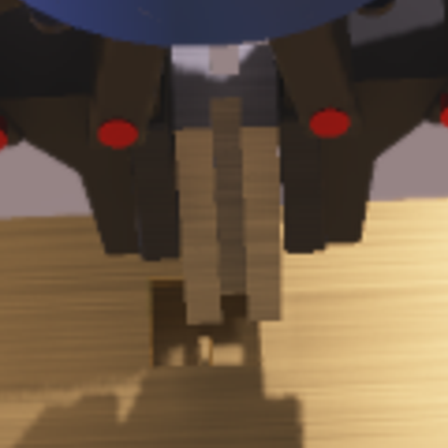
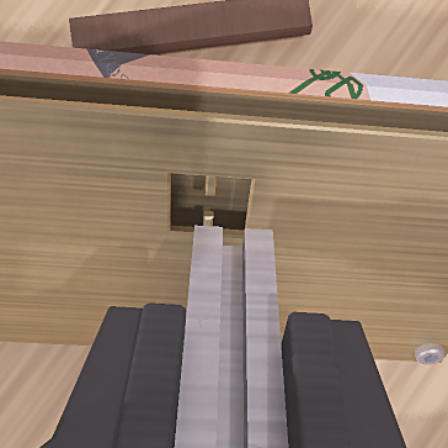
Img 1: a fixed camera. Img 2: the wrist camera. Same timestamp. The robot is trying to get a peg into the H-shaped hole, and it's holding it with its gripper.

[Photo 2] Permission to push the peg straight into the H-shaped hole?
No. Swing the peg's rear end 2 deg nearer to the camera, pivoting on its tip. Shift the peg 4.0 mm to the left and 1.2 mm nearer to the camera. Then push it straight in.
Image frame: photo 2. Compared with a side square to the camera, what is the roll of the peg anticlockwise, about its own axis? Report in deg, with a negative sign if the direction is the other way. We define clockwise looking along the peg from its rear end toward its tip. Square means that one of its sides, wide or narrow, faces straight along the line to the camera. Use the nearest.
-4
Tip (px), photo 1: (233, 282)
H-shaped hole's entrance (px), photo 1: (204, 319)
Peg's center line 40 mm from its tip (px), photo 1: (224, 87)
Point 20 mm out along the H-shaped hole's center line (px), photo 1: (197, 224)
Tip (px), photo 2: (230, 252)
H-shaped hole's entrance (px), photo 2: (209, 207)
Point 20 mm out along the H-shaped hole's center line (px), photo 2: (201, 304)
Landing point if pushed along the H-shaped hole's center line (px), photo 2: (231, 213)
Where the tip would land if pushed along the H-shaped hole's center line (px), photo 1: (236, 324)
